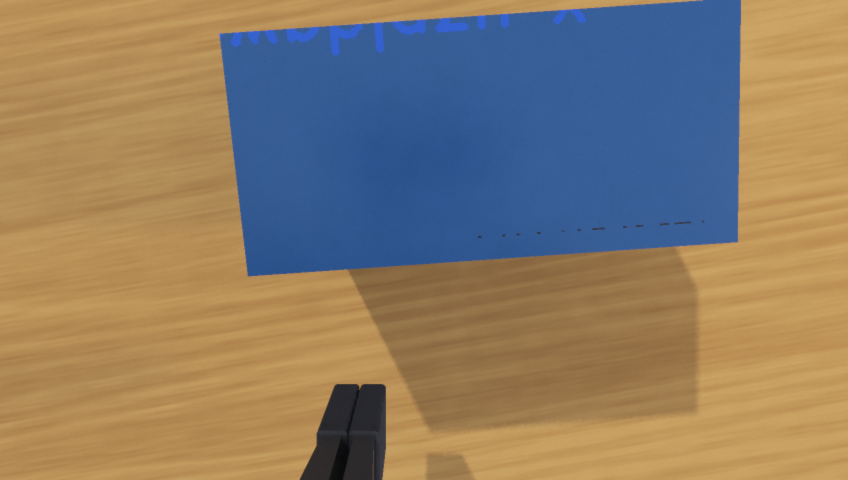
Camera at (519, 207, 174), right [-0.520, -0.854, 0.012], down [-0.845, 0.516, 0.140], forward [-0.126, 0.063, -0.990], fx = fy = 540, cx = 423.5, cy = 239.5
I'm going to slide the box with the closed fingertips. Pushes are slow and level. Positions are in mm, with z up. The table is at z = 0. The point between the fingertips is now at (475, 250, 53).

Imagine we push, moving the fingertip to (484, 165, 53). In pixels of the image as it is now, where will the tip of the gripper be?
(660, 197)

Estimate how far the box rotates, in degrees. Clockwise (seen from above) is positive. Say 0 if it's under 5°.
-15

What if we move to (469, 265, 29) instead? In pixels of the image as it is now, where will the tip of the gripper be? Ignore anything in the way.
(336, 421)

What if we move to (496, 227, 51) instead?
(395, 293)

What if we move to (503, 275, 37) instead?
(230, 348)
